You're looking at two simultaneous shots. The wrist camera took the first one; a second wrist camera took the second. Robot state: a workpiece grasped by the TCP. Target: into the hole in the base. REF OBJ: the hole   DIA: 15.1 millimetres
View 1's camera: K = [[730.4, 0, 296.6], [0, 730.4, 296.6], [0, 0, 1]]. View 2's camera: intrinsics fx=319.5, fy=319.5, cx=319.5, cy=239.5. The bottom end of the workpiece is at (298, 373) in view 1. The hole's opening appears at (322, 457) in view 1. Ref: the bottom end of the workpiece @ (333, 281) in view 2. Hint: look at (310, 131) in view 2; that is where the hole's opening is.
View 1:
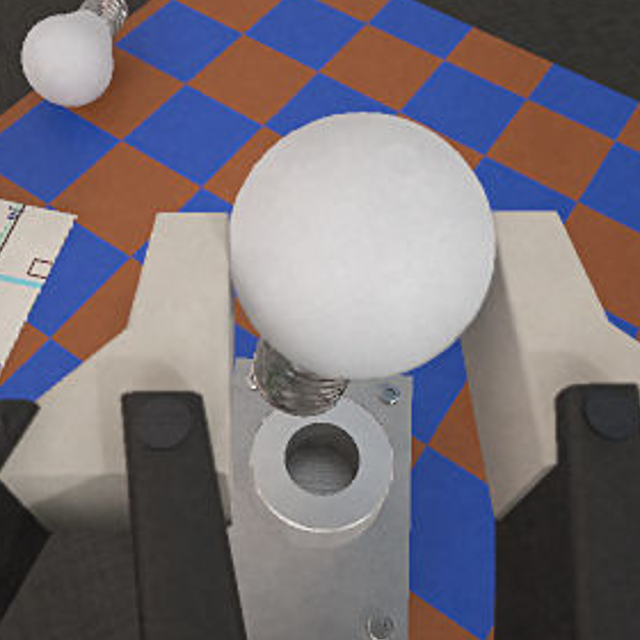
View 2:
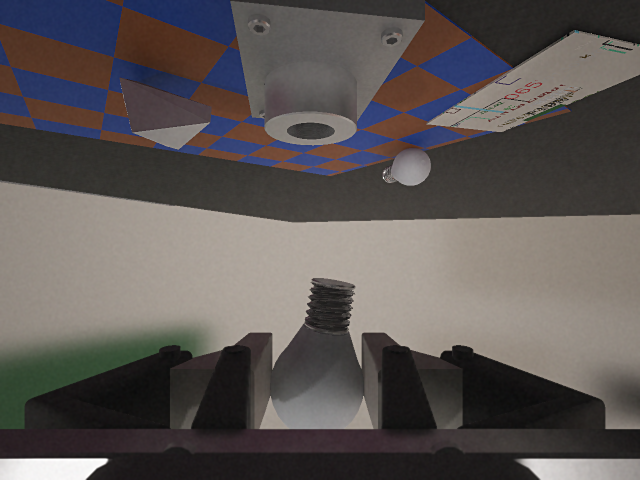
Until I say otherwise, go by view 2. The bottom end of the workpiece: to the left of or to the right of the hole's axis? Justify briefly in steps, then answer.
Leading end at (333, 281), hole at (310, 131)
Gap along the axis ≈ 46.6 mm
Pushed straight in, it lands at (333, 127)
Its miss has a component of 22.8 px right
Scale that way ≈ 3.25 px/mm
Offset = 22.8 / 3.25 = 7.0 mm
Final answer: Right

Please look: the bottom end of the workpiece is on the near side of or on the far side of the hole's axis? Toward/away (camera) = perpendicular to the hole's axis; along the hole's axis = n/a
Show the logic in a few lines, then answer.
View 2: leading end at (333, 281), hole at (310, 131)
View 1: leading end at (298, 373), hole at (322, 457)
Let g be the gap along the axis, d the offset away from view 2's camera, and s the offset to the right in view 2
s ≈ 7.0 mm
In view 2 it looks 42.7 mm out along the axis: 0.94 g + 0.33 d - 0.01 s = 42.7
In view 1 it looks 10.7 mm out along the axis: 0.34 g + 0.91 d - 0.25 s = 10.7
Solving: g = 46.8 mm, d = -3.8 mm
Final answer: Near side

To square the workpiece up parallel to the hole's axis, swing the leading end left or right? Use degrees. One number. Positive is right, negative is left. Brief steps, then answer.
Leading end at (333, 281)
30 mm back along its center line: (317, 380)
If it were straight, that would be at (333, 382)
The difference has a component of 16.2 px left
At about 3.34 px/mm, that's 16.2 / 3.34 = 4.9 mm
Its back end leans asin(4.9 / 30) = 9° that way, so its leading end points right
Final answer: -9
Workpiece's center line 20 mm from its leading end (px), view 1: (334, 300)
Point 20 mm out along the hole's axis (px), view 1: (330, 419)
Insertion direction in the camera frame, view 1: [-0.04, 0.53, 0.85]
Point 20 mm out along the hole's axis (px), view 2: (310, 195)
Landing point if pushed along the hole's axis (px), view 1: (287, 477)

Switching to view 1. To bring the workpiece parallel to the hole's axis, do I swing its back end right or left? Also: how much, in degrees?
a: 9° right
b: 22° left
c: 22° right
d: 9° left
d

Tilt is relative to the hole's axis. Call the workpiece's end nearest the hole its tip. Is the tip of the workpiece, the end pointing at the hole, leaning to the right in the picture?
No

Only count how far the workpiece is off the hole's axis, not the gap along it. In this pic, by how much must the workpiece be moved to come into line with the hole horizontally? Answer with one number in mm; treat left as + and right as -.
-6.1 mm

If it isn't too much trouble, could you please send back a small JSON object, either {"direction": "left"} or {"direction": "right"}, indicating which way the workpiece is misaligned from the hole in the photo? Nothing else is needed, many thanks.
{"direction": "left"}
